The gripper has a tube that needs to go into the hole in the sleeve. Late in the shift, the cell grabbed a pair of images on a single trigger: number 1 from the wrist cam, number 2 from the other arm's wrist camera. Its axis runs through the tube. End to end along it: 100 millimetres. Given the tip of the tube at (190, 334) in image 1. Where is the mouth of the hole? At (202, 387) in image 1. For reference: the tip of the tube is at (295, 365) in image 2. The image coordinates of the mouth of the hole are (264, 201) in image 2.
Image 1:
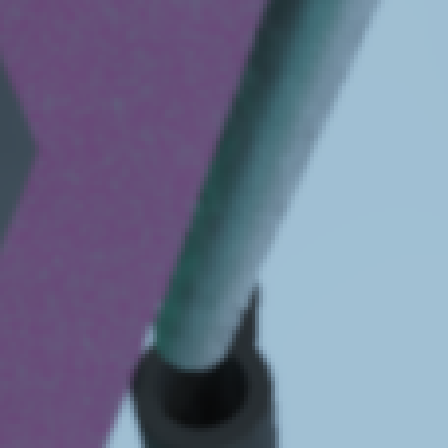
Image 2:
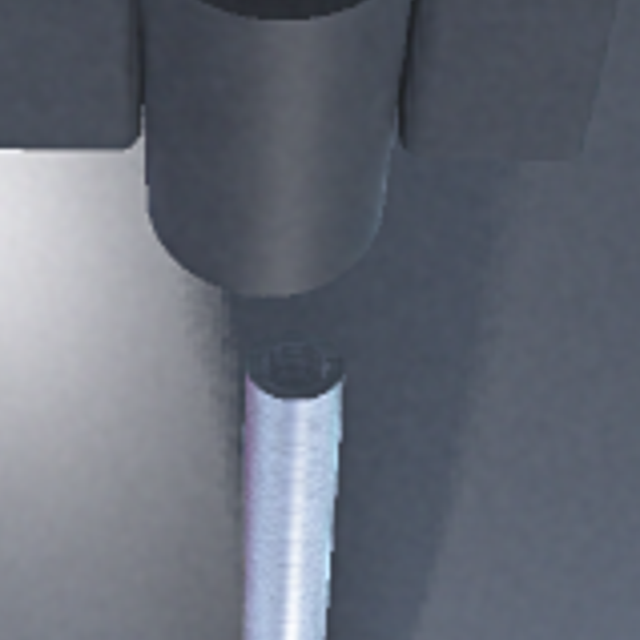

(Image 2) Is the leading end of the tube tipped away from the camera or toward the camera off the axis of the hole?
away
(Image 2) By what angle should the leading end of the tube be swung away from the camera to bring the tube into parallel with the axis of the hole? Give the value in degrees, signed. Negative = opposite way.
-13
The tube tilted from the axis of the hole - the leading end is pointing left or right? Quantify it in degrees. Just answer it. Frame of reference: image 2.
left, 1°
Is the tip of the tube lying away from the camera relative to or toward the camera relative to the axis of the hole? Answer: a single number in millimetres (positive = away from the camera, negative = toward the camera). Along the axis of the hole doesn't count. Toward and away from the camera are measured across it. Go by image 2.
0
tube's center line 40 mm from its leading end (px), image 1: (282, 101)
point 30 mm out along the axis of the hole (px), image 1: (177, 239)
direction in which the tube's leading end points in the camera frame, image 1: [-0.28, 0.35, 0.90]
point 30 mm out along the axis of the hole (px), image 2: (252, 455)
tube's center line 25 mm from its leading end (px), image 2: (284, 598)
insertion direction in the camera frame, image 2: [0.04, -0.38, -0.92]
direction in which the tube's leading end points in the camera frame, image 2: [0.03, -0.58, -0.81]
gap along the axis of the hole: 17 mm
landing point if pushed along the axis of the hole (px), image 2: (307, 206)
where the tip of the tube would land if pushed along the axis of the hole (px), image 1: (203, 411)
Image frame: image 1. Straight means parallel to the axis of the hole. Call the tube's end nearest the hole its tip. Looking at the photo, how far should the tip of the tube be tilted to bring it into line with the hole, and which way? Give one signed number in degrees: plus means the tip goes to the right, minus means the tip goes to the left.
13°
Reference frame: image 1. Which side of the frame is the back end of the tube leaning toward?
Right
